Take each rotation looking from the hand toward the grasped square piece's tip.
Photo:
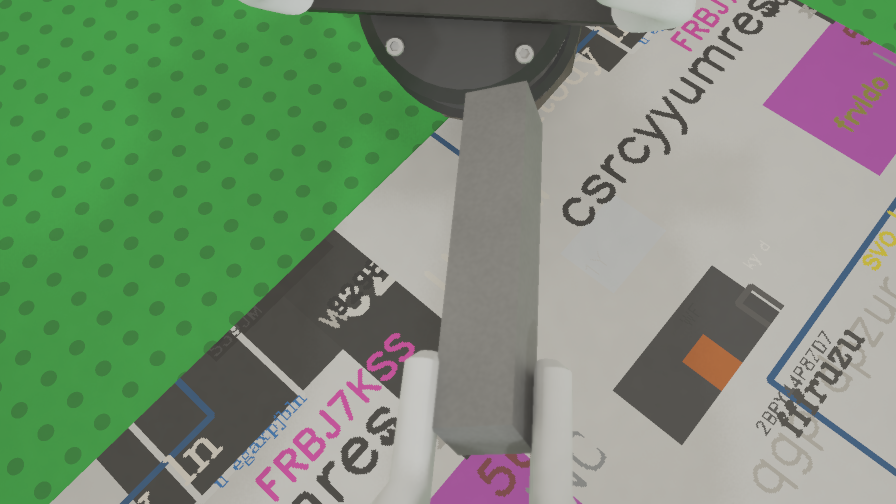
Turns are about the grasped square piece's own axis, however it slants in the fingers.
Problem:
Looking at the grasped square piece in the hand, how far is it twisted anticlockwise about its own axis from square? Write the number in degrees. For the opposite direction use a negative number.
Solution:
19
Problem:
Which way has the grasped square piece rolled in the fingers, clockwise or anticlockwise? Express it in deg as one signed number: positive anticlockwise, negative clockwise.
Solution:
19
